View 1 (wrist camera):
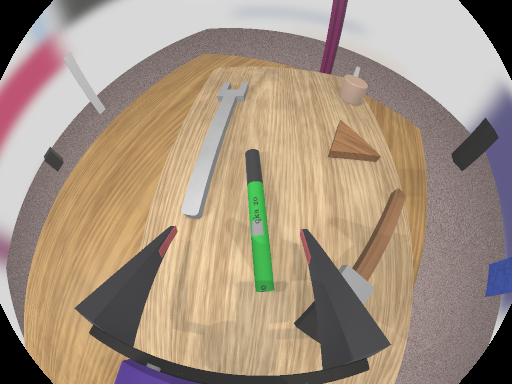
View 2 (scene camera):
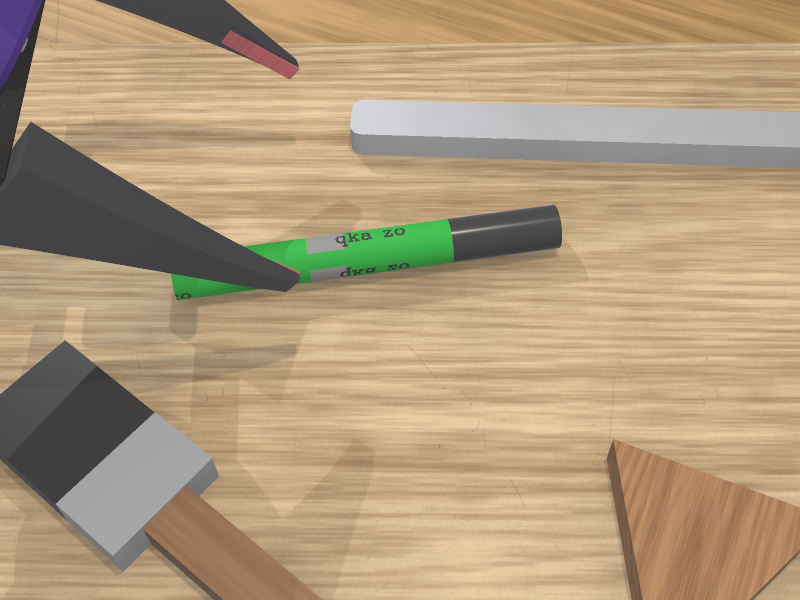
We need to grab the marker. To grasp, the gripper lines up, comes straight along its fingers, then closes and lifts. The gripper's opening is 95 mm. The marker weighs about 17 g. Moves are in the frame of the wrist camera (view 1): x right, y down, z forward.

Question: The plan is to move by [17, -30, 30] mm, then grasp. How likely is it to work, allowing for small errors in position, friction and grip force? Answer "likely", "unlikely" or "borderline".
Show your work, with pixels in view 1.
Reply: Open fingertips: [206, 191] and [309, 191]
Their height above the table: 22 mm
Way in: clear.
Between the pads: nothing. They close 5 mm to the side of it.
Answer: unlikely

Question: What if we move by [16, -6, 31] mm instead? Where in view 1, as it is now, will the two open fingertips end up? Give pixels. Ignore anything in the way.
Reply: [206, 216] and [309, 217]

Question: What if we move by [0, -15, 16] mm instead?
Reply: [184, 207] and [295, 209]

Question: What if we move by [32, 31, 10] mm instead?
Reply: [219, 263] and [330, 261]
